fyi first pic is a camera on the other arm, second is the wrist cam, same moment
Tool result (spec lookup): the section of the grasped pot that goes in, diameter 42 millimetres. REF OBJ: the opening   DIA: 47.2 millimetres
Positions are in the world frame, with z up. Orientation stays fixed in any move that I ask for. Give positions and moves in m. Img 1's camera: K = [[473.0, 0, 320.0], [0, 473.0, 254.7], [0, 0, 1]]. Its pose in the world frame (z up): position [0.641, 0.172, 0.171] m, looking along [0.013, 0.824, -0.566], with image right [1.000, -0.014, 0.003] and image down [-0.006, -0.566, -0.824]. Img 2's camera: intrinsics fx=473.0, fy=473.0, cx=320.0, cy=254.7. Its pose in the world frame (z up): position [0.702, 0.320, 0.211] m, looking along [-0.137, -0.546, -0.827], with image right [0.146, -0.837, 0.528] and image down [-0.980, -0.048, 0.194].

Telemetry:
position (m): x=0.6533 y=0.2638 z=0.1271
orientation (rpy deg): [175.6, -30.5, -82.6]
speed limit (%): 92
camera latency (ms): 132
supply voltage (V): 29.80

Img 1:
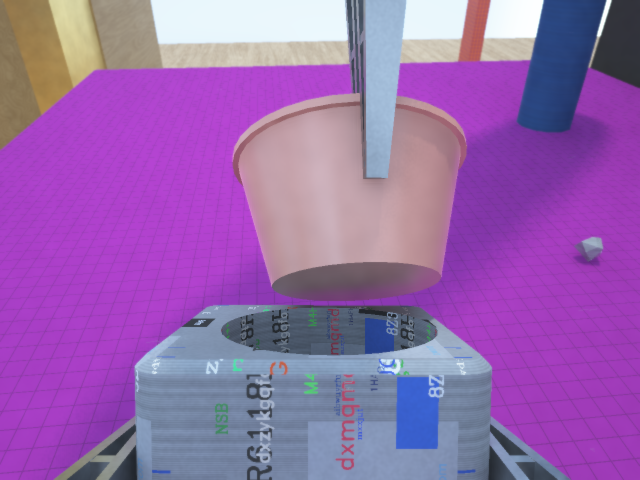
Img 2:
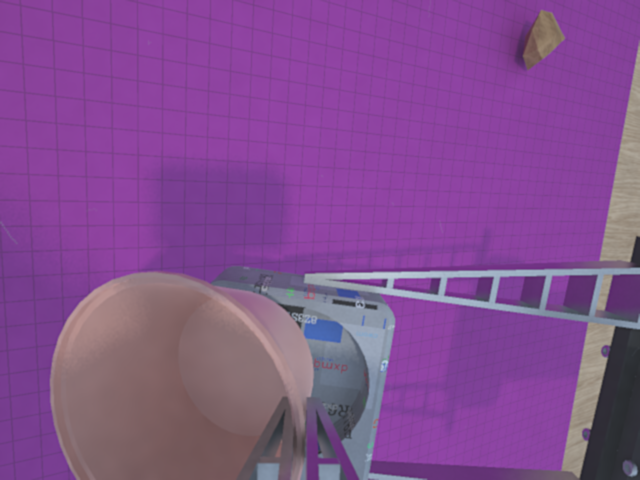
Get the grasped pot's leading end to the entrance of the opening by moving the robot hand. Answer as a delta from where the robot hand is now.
x=-0.0072 y=-0.0158 z=0.0008
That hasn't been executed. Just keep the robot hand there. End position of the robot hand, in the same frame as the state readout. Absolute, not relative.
x=0.6533 y=0.2638 z=0.1271
